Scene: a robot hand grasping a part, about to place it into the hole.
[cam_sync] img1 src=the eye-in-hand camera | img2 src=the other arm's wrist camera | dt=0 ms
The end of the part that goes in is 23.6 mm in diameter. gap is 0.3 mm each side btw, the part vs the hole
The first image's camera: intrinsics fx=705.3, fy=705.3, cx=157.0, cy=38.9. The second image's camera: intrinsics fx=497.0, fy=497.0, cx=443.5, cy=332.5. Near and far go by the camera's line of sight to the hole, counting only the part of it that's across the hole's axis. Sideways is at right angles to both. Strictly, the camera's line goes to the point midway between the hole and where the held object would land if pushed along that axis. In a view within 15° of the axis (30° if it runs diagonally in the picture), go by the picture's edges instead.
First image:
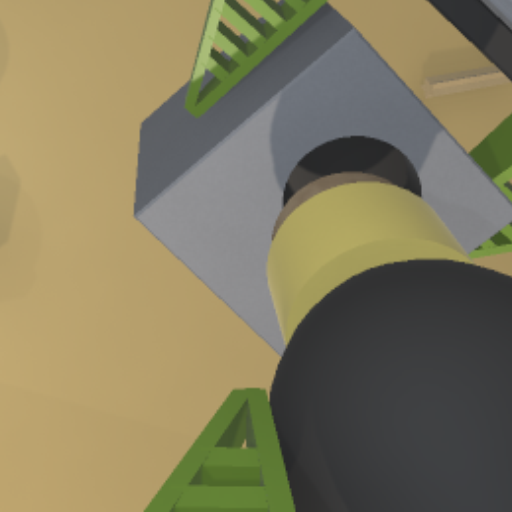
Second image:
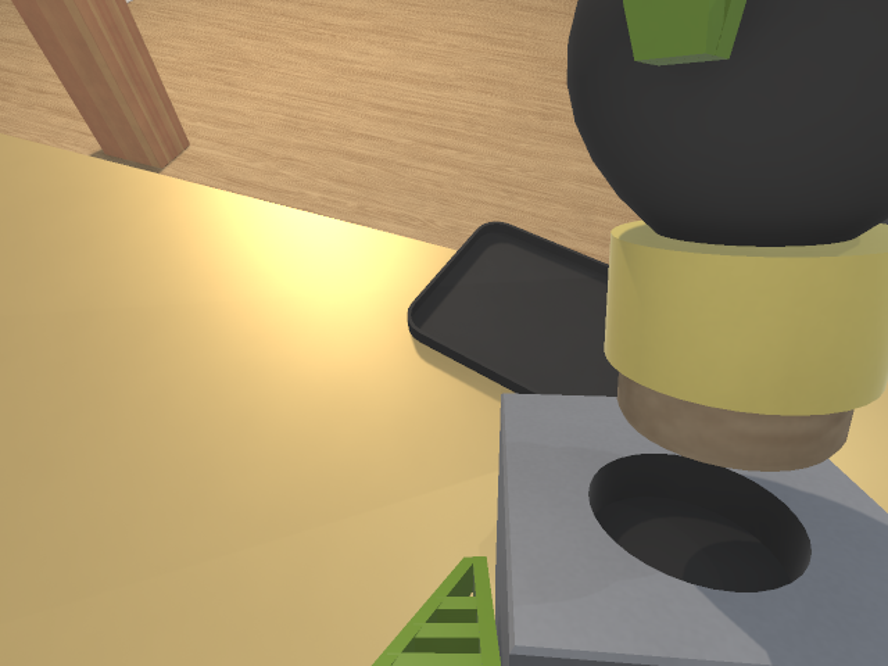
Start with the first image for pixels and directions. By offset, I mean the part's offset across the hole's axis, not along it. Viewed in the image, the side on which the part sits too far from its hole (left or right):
Left
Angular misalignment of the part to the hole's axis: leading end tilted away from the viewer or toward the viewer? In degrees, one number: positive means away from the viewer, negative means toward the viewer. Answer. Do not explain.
-3
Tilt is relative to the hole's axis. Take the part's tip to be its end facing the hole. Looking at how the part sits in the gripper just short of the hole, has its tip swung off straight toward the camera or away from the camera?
Its tip has swung 3° toward the camera.
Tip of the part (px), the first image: [344, 235]
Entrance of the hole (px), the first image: [352, 200]
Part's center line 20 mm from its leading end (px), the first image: [386, 320]
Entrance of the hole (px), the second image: [691, 509]
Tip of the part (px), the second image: [720, 415]
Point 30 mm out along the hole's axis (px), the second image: [738, 268]
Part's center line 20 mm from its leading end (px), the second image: [745, 248]
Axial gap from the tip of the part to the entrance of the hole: 11.4 mm
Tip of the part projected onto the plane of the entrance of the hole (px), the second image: [704, 494]
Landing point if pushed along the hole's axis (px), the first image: [327, 201]
